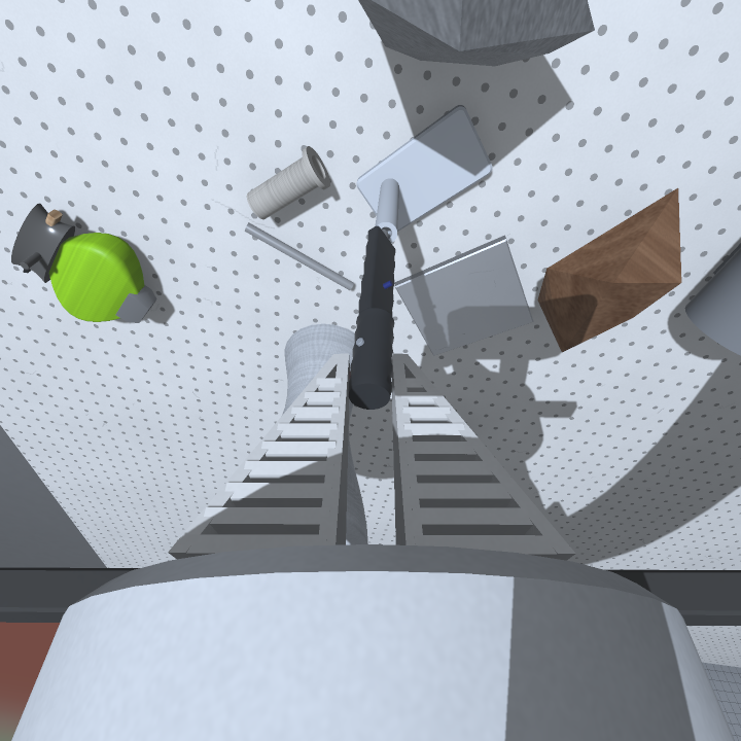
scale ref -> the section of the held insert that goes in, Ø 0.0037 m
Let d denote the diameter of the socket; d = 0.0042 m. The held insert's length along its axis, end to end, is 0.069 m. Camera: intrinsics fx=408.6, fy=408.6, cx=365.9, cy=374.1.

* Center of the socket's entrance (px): (385, 233)
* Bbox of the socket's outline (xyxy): [379, 227, 392, 239]
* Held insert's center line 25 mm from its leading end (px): (379, 278)
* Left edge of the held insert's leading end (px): (377, 233)
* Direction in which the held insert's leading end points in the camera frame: [0.07, -0.74, 0.66]
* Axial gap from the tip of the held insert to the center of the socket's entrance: 2 mm
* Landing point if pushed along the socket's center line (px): (382, 232)
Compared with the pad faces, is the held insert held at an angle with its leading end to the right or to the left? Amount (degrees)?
4° right
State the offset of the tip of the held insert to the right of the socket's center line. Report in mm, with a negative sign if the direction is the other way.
-1
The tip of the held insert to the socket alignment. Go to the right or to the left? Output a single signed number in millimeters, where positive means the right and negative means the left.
+1
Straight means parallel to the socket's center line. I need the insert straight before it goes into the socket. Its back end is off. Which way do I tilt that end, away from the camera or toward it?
Toward the camera.
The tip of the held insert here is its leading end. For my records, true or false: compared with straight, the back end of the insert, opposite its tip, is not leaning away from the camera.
False
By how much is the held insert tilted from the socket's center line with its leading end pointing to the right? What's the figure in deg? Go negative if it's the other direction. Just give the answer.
-1
